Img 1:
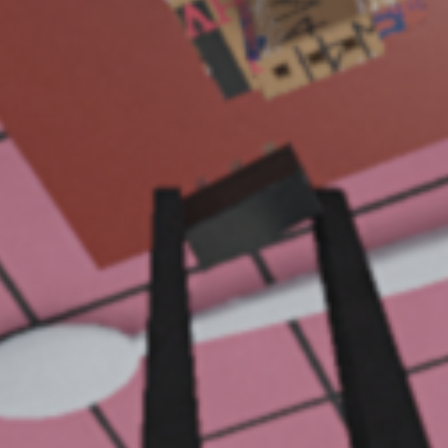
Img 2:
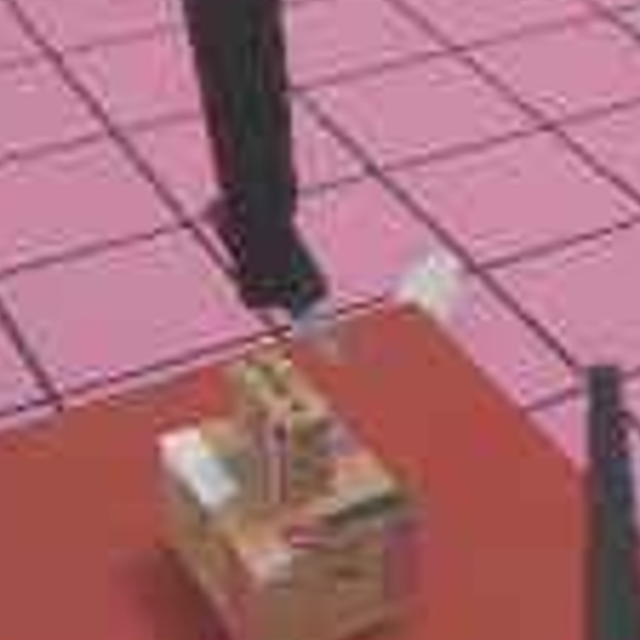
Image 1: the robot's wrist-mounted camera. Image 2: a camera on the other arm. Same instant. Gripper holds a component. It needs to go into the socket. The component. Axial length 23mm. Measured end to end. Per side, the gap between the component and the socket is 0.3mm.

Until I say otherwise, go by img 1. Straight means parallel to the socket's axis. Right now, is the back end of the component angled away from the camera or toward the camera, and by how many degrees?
Toward the camera, 22 degrees
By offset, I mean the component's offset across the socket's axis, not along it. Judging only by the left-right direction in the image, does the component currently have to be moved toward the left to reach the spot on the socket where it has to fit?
No
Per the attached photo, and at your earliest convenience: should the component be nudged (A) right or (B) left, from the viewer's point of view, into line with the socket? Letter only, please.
A
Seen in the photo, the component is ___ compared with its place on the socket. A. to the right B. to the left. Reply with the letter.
B
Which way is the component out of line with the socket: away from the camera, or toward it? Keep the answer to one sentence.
It is out of line away from the camera.
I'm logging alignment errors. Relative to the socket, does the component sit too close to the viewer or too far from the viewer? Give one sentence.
It sits too far from the viewer.
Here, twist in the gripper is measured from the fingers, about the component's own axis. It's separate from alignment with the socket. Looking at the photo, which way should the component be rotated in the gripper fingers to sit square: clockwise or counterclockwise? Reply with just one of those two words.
clockwise
